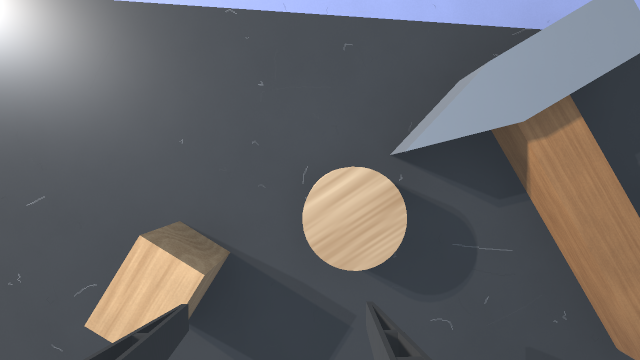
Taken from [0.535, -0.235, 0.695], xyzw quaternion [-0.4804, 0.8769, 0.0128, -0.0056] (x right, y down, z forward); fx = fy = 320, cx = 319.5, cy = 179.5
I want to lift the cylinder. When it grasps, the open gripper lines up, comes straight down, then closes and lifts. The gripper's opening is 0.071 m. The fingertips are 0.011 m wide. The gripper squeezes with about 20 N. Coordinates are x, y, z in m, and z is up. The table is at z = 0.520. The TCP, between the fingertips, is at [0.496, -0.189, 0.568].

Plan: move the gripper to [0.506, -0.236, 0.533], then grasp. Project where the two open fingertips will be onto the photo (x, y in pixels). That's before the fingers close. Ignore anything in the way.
[284, 219] and [423, 217]

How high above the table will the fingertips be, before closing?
0.013 m

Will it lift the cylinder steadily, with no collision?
Yes.

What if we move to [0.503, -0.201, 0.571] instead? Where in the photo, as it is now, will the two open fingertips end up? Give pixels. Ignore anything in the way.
[202, 289] and [384, 286]

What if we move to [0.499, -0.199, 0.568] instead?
[205, 297] and [383, 295]

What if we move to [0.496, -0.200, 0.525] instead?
[239, 269] and [371, 267]
